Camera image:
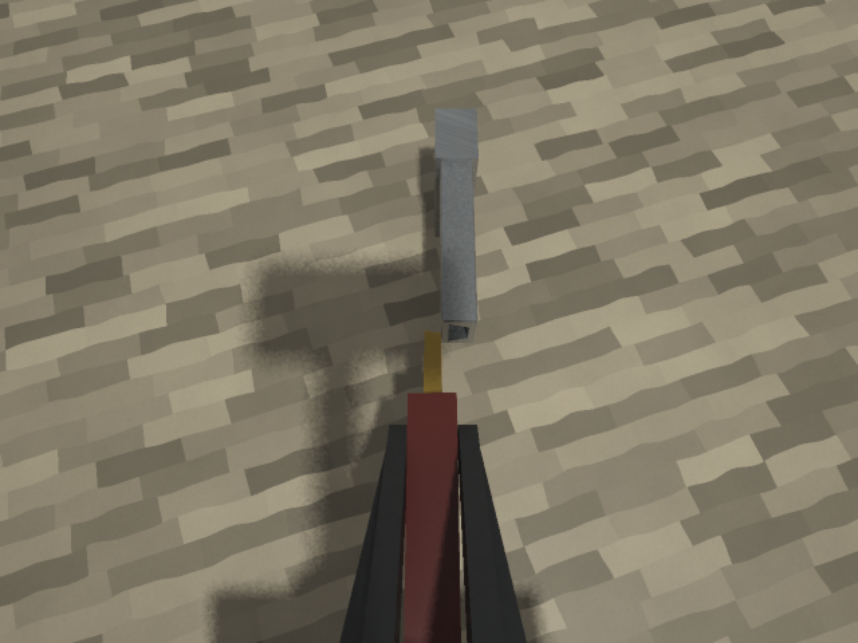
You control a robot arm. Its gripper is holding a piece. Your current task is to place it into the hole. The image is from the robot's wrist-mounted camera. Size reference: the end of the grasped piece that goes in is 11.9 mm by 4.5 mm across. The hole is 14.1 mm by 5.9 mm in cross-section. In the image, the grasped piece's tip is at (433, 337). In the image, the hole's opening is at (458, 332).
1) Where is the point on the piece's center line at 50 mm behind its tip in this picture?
(433, 525)
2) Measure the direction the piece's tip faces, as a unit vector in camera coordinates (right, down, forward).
[0.00, -0.92, 0.39]
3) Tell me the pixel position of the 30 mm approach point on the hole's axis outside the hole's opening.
(460, 433)
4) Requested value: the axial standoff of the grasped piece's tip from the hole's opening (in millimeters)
4.7 mm
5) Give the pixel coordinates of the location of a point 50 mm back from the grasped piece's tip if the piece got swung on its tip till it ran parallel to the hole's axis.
(433, 525)
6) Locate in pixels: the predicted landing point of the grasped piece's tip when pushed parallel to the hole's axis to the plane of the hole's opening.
(433, 322)
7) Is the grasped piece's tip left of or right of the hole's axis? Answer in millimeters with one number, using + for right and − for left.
-7.3
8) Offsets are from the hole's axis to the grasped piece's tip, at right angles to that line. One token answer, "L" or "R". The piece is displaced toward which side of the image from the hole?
L
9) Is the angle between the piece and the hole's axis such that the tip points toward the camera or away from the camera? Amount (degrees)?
0°
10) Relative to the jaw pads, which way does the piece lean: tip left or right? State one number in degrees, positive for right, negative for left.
0
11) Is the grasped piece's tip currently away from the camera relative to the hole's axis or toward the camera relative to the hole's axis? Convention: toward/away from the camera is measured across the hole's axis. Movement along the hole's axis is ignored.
Toward
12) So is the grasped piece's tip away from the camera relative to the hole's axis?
No
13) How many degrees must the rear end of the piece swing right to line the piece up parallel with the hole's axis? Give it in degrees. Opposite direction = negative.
0
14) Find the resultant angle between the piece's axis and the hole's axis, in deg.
0°
